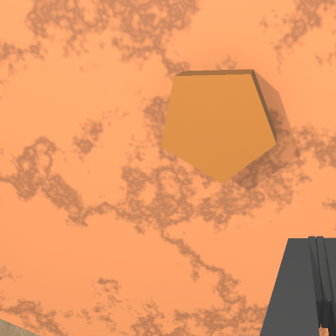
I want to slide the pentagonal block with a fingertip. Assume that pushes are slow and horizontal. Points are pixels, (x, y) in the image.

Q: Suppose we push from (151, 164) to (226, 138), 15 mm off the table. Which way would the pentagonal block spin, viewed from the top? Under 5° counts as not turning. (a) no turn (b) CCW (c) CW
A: b

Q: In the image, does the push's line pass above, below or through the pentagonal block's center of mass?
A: Below it

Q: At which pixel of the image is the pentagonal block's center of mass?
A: (219, 122)

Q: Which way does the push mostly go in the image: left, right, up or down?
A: right
